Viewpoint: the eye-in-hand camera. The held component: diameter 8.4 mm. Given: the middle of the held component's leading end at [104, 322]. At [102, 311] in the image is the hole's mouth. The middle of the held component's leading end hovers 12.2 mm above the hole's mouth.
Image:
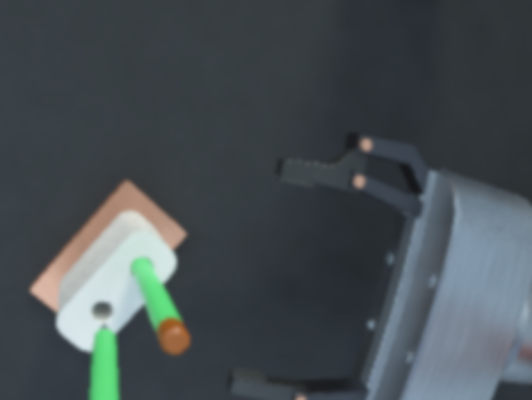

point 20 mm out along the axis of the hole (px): [105, 330]
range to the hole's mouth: 21.7 cm
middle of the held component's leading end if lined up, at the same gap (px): [104, 322]
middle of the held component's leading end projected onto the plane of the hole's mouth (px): [102, 311]
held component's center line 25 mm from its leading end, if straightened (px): [108, 349]
